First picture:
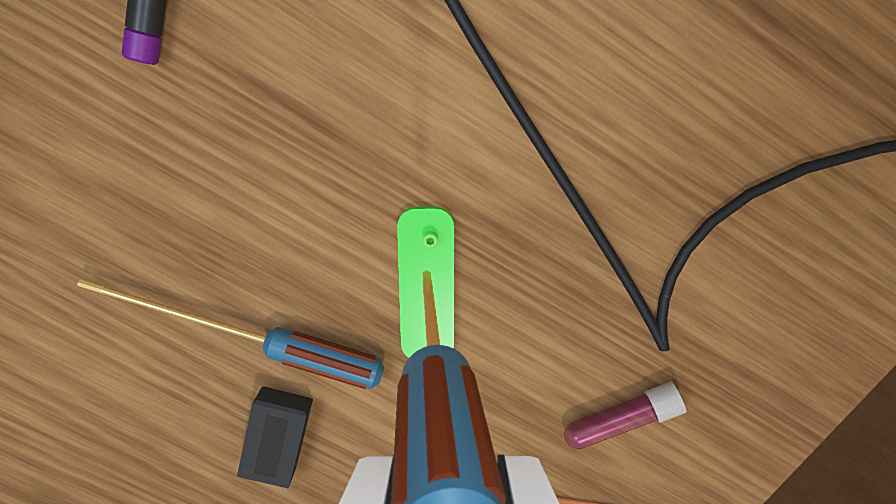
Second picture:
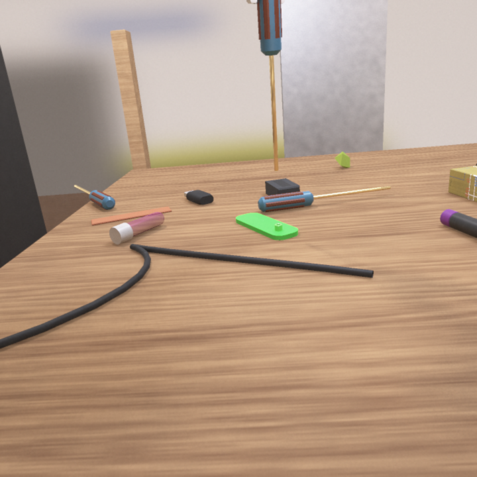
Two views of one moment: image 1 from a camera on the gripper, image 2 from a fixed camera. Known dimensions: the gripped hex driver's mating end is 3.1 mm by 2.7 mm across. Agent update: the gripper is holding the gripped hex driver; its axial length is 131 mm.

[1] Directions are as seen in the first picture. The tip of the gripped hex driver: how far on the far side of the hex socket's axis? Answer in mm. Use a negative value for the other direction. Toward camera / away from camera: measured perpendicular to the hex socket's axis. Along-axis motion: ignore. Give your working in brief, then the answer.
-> The first picture: tip at [426, 274], hex socket at [430, 241]
The second picture: tip at [276, 170], hex socket at [278, 224]
Let g be the gap along the axis, d the offset away from the first picture's camera, and s the offset to the right in the first picture
s ≈ -0.1 mm
In the first picture it looks 11.0 mm out along the axis: 0.29 g + 0.96 d = 11.0
In the second picture it looks 40.0 mm out along the axis: 0.95 g + 0.28 d - 0.15 s = 40.0
Solving: g = 42.5 mm, d = -1.4 mm
Final answer: -1.4

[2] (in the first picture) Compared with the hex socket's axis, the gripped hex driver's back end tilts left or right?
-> Right

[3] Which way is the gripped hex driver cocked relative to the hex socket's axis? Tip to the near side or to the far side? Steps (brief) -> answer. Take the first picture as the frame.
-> Tip at [426, 274]
50 mm back along its center line: [431, 323]
If it were straight, that would be at [419, 341]
The difference has a component of 18.6 px to the near side
At about 3.64 px/mm, that's 18.6 / 3.64 = 5.1 mm
Its back end leans asin(5.1 / 50) = 6° that way, so its tip points to the far side
Final answer: Far side

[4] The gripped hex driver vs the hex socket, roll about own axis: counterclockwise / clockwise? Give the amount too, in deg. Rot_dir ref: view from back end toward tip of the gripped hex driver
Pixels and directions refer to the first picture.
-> Can't tell exactly from this view: probably between 13° clockwise and 19° counterclockwise. A closer look or another angle would help.
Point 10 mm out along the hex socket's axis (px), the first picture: [429, 248]
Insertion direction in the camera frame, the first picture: [0.00, -0.30, 0.95]
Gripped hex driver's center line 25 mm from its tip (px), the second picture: [275, 137]
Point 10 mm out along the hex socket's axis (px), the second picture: [277, 212]
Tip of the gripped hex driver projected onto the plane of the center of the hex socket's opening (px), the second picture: [279, 224]
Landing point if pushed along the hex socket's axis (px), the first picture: [430, 238]

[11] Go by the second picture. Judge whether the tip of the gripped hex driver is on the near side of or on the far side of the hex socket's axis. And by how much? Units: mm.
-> 1.0 mm to the near side

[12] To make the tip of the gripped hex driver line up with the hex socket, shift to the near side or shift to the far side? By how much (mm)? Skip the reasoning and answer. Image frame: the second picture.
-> 1.0 mm to the far side
